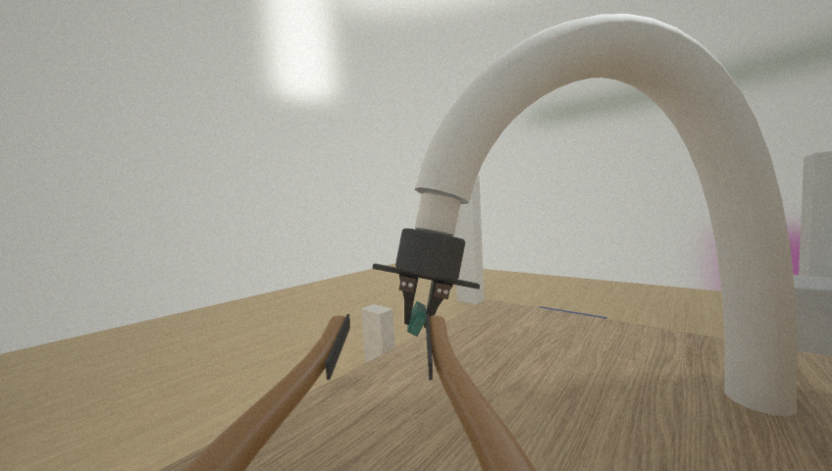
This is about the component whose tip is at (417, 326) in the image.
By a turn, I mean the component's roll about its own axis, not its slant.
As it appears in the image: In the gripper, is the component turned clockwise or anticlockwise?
Clockwise
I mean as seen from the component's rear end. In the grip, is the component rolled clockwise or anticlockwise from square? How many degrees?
Anticlockwise, 16°
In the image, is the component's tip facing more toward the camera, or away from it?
Toward
